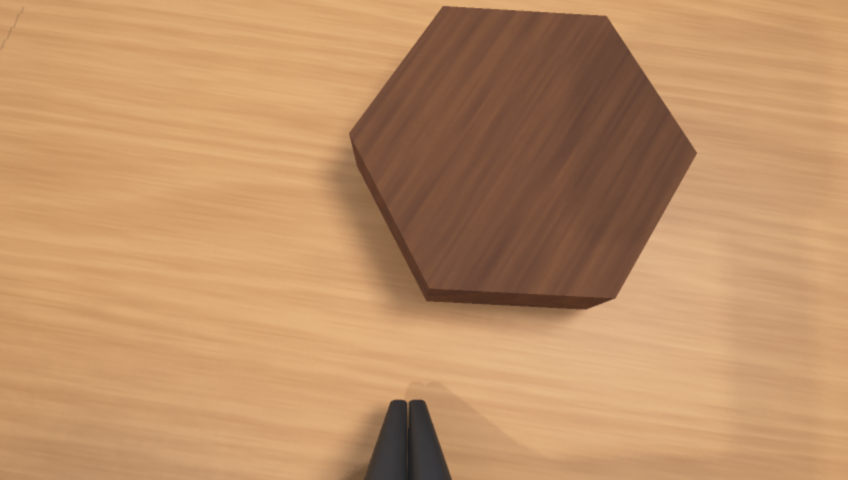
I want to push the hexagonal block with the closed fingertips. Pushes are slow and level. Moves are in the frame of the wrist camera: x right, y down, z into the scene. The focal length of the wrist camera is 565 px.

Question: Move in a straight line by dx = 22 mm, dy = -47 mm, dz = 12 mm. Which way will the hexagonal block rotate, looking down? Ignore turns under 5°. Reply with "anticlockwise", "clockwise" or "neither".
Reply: neither

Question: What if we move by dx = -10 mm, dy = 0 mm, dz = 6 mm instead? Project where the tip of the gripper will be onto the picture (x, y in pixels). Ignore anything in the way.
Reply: (367, 407)

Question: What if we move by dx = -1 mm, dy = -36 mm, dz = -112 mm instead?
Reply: (264, 358)
